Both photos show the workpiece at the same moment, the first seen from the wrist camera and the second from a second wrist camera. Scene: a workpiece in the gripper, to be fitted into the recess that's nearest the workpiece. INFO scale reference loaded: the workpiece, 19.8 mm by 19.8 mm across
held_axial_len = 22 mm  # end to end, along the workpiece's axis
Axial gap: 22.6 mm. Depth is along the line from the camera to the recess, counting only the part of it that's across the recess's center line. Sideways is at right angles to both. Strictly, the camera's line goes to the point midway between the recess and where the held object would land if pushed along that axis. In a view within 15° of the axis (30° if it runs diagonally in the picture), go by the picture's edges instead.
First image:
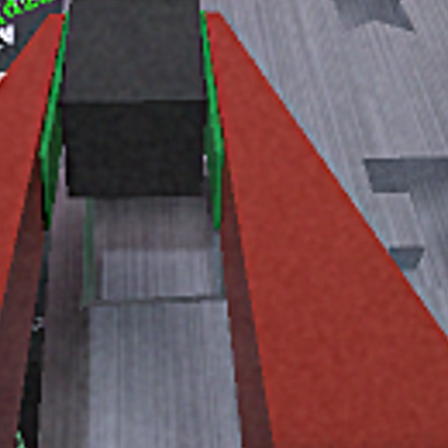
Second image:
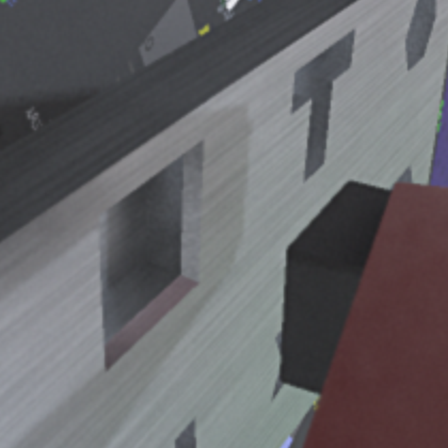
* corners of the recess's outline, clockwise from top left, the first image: (95, 173), (209, 169), (222, 288), (94, 293)

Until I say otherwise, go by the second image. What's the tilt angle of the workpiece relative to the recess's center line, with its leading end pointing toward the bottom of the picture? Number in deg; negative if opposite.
+3

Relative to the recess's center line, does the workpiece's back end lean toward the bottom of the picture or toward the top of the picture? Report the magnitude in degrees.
3° up
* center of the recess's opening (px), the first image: (155, 227)
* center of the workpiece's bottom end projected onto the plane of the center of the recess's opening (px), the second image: (161, 222)
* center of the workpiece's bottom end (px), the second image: (312, 278)
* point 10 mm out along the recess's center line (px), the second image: (218, 278)
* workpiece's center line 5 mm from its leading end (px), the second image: (349, 288)
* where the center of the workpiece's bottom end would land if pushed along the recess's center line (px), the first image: (131, 218)
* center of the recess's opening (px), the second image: (154, 253)
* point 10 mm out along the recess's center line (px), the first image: (158, 195)
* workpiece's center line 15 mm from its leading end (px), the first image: (134, 76)
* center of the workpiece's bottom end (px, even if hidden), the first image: (135, 140)
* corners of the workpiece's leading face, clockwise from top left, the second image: (345, 183), (334, 302), (279, 376), (286, 247)
